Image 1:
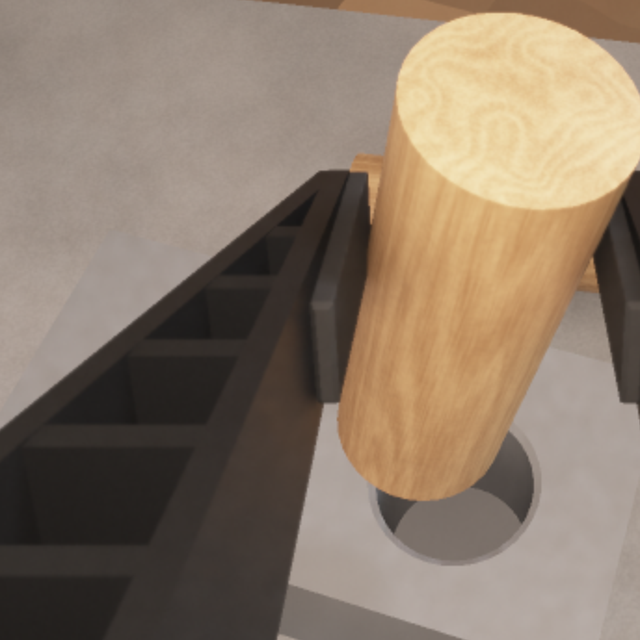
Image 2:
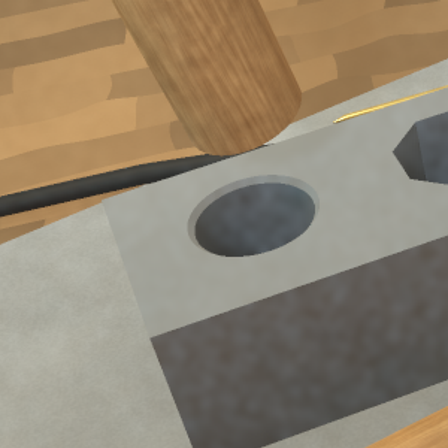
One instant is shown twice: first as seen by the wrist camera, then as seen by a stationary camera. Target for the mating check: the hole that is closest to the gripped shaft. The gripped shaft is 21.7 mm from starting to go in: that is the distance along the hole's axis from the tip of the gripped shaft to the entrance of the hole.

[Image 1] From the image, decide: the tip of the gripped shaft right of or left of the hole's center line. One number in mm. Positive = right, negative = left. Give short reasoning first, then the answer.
Leading end at [420, 421], hole at [454, 480]
Gap along the axis ≈ 21.7 mm
Pushed straight in, it lands at [427, 480]
Its miss has a component of 27.4 px left
Scale that way ≈ 6.36 px/mm
Offset = 27.4 / 6.36 = 4.3 mm
Answer: -4.3
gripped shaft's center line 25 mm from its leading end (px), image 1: [447, 336]
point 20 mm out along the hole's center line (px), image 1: [451, 426]
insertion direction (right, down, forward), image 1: [0.00, 0.56, 0.83]
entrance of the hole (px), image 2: [253, 214]
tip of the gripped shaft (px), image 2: [244, 113]
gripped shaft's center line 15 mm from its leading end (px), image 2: [212, 51]
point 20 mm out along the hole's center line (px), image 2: [228, 130]
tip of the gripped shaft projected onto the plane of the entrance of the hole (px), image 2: [271, 204]
